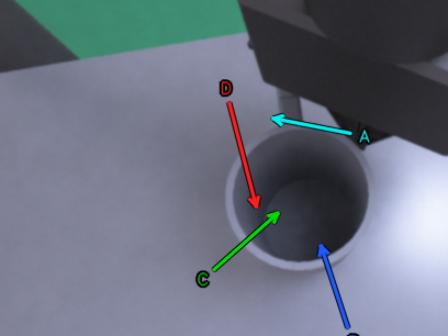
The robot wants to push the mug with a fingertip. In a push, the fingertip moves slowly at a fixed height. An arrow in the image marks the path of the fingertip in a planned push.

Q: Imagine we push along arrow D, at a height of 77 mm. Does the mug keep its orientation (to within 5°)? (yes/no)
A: no
